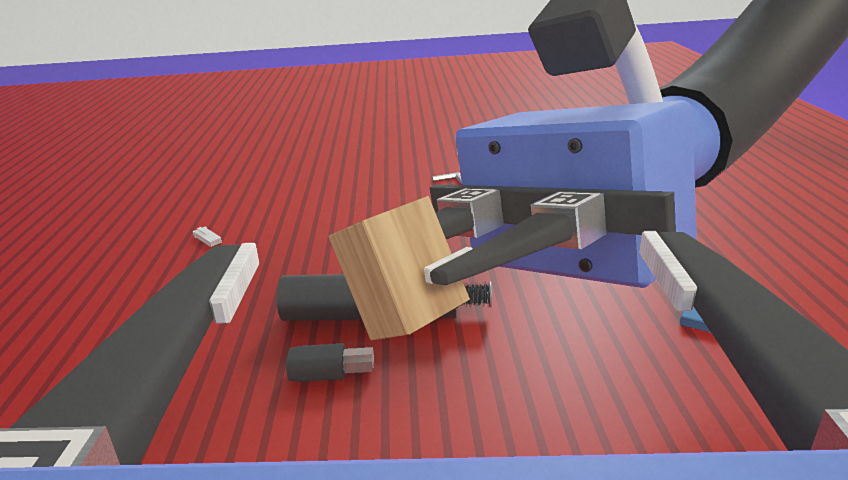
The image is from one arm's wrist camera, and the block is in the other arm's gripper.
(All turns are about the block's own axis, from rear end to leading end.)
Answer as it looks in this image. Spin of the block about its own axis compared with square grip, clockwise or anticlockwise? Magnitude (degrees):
18.3° anticlockwise
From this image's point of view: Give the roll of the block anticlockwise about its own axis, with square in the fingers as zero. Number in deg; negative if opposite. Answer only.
+18.3
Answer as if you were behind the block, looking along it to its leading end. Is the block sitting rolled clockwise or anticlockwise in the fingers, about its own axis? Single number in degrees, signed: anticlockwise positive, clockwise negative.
-18.3
